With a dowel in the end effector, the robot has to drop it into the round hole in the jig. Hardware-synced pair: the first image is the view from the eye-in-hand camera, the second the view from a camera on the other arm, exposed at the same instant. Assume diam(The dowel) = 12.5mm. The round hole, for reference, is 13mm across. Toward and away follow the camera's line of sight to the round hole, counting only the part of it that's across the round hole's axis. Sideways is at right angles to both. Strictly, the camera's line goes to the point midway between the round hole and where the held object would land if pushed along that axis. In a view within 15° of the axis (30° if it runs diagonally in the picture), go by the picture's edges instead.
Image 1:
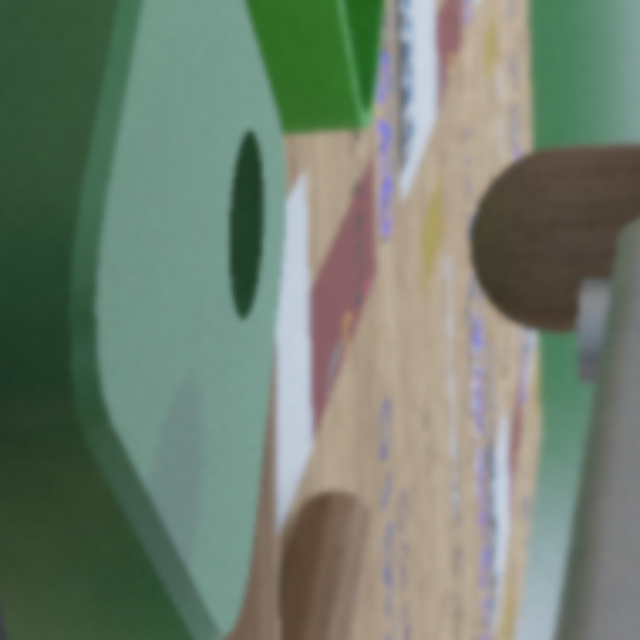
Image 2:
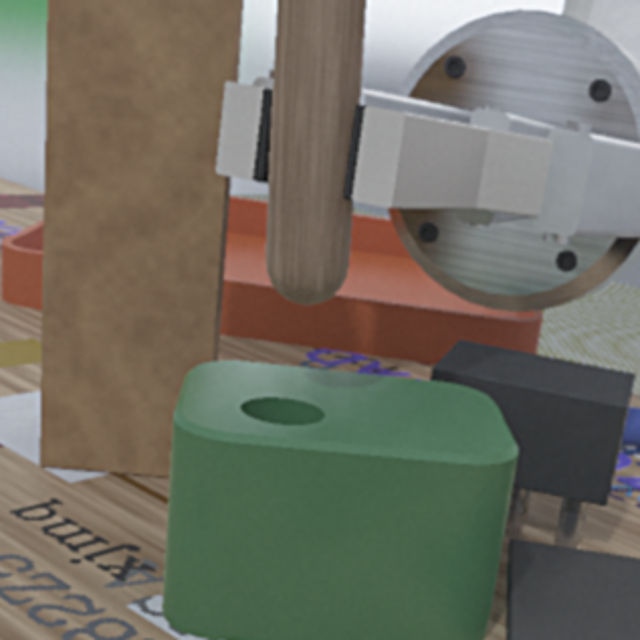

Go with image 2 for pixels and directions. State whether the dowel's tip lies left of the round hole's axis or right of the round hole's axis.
Right
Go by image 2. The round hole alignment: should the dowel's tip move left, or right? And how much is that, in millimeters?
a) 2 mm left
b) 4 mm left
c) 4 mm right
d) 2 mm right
a
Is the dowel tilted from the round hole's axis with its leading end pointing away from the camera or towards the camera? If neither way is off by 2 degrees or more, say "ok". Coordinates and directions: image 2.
ok
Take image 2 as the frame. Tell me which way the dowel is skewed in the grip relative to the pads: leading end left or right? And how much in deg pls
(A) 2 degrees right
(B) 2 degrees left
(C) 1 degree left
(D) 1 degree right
A
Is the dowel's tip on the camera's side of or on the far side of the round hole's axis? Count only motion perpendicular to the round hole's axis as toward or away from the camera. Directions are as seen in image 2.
Far side
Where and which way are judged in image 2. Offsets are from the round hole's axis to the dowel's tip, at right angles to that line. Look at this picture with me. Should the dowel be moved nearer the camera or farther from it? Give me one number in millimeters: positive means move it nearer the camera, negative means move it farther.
+4 mm
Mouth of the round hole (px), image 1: (247, 223)
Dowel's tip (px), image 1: (470, 242)
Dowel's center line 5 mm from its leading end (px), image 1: (541, 238)
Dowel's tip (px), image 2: (305, 302)
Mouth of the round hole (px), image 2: (282, 410)
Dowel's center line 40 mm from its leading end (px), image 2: (321, 19)
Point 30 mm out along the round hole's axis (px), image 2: (301, 213)
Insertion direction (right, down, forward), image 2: [-0.14, 0.92, 0.36]
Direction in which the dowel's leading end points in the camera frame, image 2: [-0.10, 0.93, 0.36]
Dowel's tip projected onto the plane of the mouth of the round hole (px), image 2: (295, 404)
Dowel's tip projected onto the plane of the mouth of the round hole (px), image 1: (236, 260)
